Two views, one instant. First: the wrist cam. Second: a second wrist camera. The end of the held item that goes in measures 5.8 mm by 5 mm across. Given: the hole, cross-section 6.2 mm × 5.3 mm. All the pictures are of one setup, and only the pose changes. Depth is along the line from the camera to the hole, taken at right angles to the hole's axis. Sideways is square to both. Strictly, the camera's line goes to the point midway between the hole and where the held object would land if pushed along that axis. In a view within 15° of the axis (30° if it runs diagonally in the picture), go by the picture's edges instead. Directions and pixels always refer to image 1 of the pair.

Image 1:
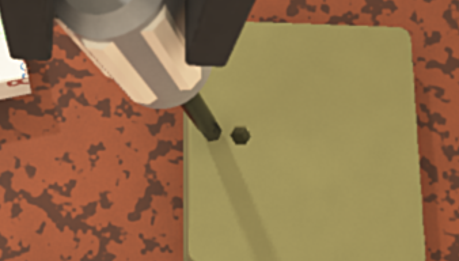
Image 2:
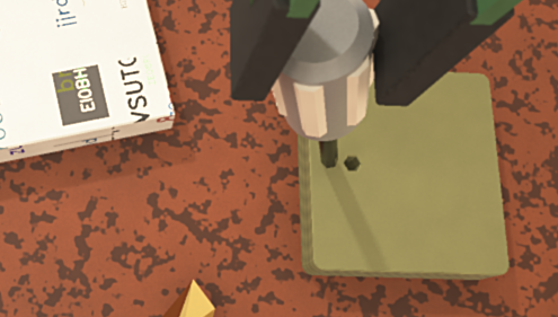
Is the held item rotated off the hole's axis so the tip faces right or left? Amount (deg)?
16.6° right
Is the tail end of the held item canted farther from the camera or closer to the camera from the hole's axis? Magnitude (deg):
10.9° closer
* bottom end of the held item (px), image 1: (212, 133)
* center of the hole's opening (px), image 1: (240, 135)
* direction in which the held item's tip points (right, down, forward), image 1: [0.31, 0.20, 0.93]
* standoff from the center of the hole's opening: 1 mm

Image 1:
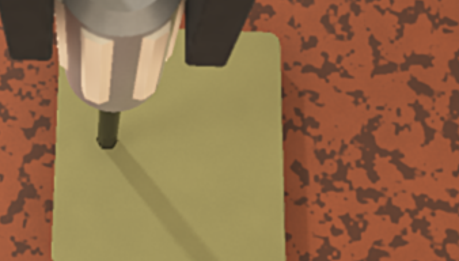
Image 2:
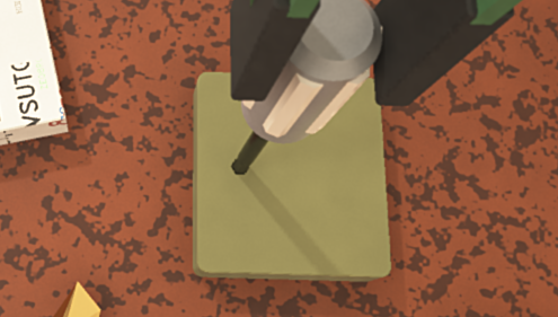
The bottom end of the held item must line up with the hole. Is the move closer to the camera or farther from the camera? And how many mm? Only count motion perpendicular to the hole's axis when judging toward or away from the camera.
0 mm
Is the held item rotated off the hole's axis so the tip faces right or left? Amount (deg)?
0.0°
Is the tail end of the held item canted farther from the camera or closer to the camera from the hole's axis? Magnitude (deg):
0.0°
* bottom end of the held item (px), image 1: (107, 139)
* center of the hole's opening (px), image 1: (107, 139)
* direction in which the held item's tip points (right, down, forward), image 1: [-0.03, 0.22, 0.97]
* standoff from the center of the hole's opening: 0 mm

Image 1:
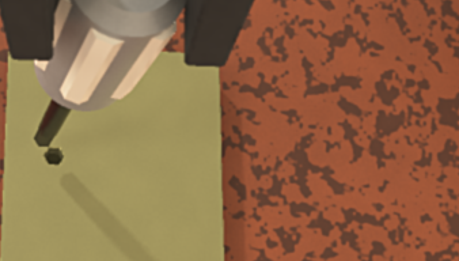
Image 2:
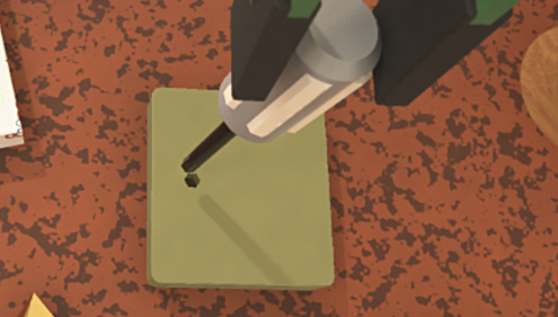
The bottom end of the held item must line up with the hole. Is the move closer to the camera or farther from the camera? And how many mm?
2 mm closer
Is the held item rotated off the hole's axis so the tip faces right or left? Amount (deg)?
7.3° left
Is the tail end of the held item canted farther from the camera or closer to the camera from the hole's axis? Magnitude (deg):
0.9° farther
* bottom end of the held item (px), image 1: (43, 138)
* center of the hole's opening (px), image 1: (54, 156)
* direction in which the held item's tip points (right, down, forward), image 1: [-0.24, 0.22, 0.95]
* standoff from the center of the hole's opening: 11 mm
